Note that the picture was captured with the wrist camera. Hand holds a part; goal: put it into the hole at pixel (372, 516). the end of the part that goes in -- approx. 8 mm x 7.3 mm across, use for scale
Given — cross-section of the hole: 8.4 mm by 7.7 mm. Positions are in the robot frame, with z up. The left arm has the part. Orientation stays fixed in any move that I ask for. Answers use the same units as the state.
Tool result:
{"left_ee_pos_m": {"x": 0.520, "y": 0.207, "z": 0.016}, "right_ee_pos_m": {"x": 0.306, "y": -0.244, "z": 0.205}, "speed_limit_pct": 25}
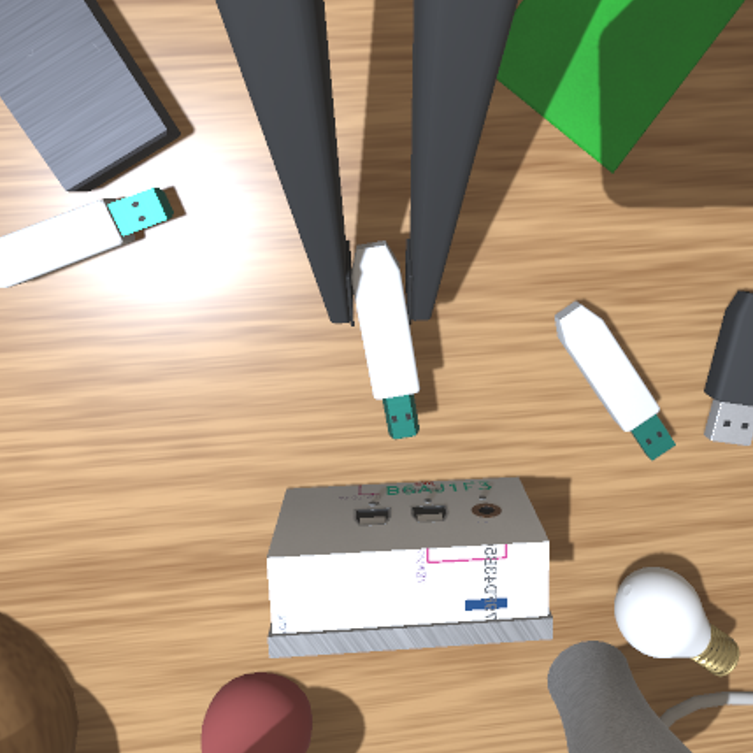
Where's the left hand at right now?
{"x": 0.520, "y": 0.207, "z": 0.016}
